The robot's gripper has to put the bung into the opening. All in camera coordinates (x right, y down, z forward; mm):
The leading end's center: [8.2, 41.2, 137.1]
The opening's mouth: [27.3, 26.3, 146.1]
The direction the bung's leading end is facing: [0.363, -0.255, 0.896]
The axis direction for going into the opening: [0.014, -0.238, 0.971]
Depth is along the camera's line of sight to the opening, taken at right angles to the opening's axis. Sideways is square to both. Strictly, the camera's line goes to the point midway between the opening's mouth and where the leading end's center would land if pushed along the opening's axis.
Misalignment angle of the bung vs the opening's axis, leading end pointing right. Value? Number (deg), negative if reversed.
20

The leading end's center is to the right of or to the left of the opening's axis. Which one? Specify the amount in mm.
Left, 21.4 mm

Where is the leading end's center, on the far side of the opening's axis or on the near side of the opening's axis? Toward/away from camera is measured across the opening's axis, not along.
Far side
